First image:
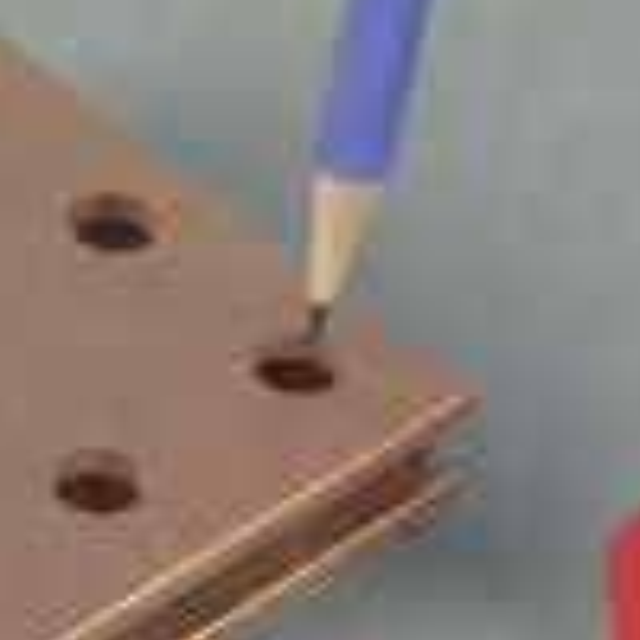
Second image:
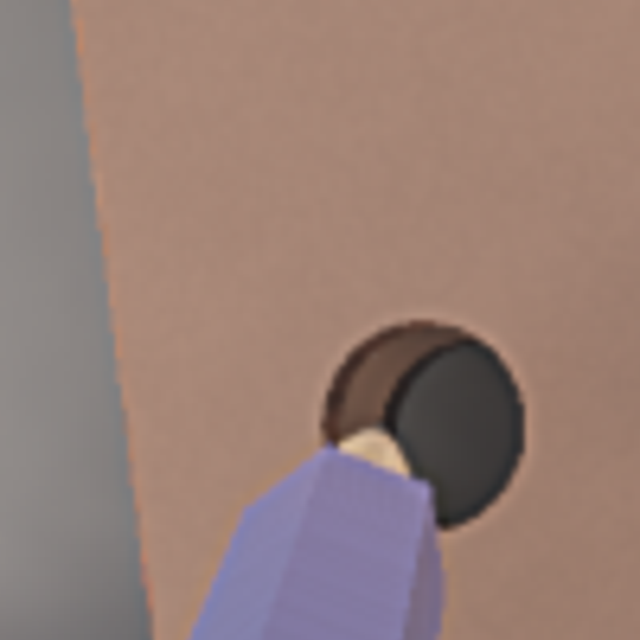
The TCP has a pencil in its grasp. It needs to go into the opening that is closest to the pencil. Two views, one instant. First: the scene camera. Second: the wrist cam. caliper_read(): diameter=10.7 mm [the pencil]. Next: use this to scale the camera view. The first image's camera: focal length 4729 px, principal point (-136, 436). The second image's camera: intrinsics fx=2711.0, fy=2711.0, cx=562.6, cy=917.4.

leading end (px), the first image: (312, 340)
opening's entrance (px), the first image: (297, 363)
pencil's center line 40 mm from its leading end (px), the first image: (373, 66)
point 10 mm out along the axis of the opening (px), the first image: (305, 307)
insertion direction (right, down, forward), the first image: [-0.04, 0.72, 0.69]
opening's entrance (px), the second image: (423, 427)
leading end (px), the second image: (378, 434)
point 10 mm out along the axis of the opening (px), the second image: (385, 421)
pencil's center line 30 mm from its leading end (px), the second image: (339, 574)
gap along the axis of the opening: 5.0 mm
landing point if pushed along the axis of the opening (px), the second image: (397, 437)
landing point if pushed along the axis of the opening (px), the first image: (308, 368)
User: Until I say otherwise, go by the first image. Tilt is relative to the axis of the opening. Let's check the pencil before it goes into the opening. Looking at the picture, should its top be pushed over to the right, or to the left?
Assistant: Left
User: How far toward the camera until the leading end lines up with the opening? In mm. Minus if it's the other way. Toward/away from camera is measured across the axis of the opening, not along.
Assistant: -0.8
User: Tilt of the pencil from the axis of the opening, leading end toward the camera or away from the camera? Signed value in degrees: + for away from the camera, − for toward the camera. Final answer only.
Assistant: -17
